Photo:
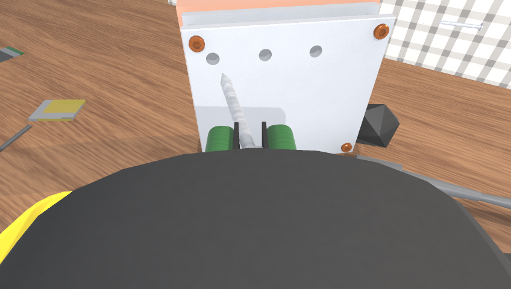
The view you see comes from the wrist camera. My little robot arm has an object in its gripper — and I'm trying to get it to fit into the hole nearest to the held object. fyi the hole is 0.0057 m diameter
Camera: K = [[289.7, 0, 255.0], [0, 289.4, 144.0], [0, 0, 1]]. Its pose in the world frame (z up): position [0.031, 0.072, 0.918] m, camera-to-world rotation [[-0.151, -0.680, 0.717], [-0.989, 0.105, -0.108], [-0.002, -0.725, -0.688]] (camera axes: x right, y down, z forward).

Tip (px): [222, 73]
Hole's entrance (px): [212, 59]
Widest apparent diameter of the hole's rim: 14 px
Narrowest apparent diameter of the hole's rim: 12 px
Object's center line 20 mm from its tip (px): [233, 105]
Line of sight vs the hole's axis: 27°
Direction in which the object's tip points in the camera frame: [-0.27, -0.71, 0.65]
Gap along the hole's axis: 12.6 mm
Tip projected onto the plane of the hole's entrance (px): [220, 58]
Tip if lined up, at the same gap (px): [214, 74]
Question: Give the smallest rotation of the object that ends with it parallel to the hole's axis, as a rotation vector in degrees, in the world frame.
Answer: [0, 4, -7]
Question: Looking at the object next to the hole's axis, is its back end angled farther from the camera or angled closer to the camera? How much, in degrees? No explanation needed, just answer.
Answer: 4° farther
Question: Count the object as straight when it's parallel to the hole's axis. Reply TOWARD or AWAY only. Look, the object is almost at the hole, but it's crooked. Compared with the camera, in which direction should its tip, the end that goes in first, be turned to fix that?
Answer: AWAY
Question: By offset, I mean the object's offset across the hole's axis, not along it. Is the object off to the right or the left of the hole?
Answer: It's off to the right.
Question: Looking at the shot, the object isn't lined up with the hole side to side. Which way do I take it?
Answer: Left
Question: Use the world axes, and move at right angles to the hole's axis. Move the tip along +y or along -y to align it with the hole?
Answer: +y
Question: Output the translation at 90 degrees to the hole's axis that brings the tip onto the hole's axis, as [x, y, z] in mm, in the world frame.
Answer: [0.0, 3.3, 0.0]
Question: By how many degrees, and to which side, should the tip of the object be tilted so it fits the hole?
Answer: 7° to the right
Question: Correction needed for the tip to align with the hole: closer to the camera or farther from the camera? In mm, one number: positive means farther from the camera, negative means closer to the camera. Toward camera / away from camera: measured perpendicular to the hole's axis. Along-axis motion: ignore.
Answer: -0.1
